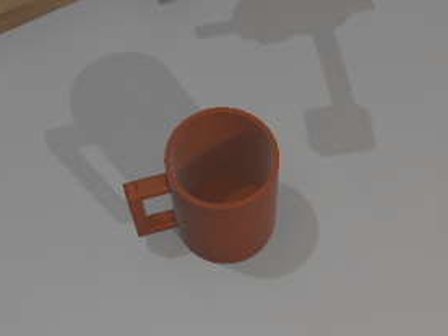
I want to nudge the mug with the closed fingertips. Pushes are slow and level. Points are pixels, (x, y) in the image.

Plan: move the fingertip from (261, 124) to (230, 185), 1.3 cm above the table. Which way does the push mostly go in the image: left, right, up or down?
down

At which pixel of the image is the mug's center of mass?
(215, 195)

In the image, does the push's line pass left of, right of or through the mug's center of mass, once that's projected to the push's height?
Through it

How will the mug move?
It slides along with almost no turn.
